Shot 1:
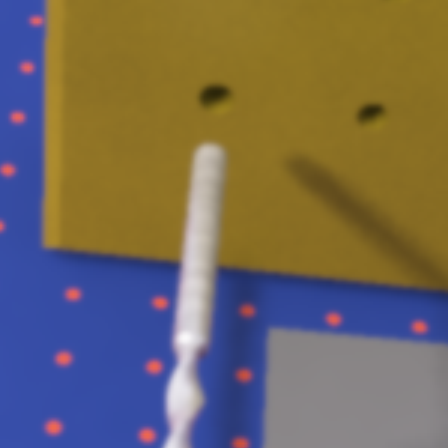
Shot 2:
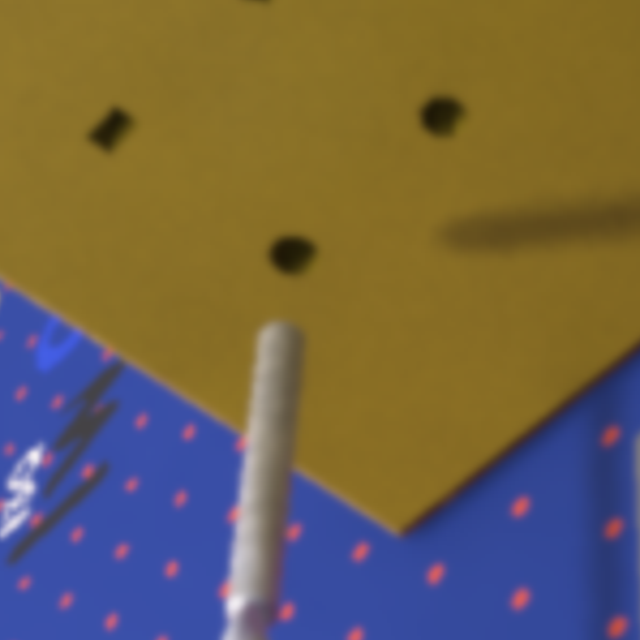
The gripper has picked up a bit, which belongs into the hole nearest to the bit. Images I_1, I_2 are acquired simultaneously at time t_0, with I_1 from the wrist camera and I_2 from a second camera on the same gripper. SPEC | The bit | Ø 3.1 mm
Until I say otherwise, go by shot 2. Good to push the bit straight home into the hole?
Yes. It's lined up and straight, so slide it straight in.
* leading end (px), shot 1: (210, 155)
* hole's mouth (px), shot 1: (216, 99)
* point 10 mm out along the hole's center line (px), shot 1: (209, 165)
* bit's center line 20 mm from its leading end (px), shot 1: (195, 302)
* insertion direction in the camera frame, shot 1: [0.05, -0.75, 0.66]
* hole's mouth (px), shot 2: (294, 255)
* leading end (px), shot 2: (283, 337)
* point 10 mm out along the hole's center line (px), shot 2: (283, 351)
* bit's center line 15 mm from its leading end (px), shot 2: (266, 493)
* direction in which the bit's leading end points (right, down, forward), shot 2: [0.05, -0.75, 0.66]
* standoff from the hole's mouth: 8.6 mm
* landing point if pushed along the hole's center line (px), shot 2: (293, 255)
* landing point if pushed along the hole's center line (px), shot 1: (217, 98)
